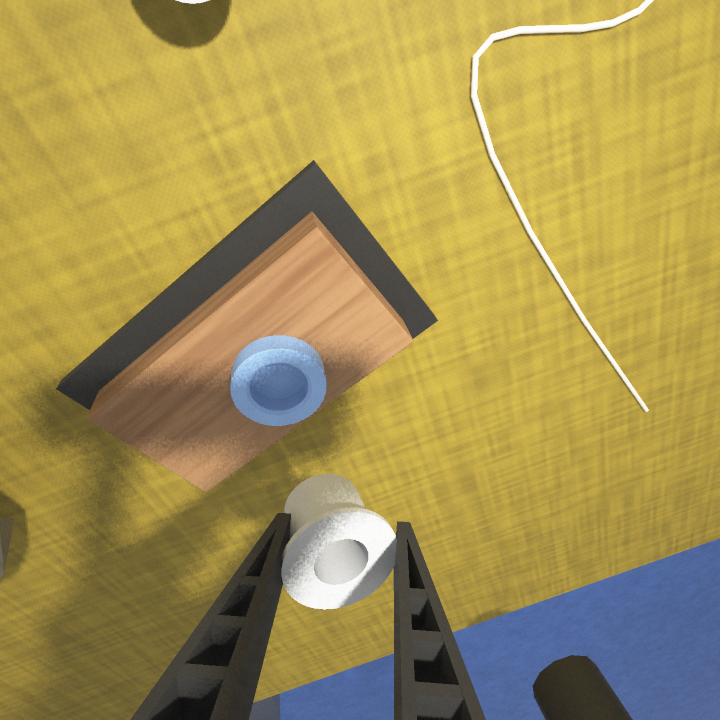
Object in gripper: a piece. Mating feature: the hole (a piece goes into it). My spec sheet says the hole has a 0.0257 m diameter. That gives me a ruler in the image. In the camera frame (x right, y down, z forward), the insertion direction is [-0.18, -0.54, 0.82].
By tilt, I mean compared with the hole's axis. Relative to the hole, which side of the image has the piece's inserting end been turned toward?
Left
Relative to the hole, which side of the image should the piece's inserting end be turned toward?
Right
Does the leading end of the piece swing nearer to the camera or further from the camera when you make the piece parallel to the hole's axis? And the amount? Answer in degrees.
nearer, 12°
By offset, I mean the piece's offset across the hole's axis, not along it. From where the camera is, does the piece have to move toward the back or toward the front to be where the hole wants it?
back
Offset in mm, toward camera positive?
3.3 mm
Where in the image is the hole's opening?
(279, 389)
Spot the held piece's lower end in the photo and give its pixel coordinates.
(322, 506)
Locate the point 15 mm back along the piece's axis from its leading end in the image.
(333, 537)
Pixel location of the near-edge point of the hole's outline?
(276, 365)
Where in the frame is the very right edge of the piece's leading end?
(358, 498)
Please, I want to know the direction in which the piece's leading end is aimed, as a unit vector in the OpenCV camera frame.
[-0.29, -0.35, 0.89]
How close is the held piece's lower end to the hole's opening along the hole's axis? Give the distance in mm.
70.7 mm
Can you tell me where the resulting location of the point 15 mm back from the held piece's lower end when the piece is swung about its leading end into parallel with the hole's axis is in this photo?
(327, 546)
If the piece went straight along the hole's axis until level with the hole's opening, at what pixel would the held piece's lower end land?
(305, 380)
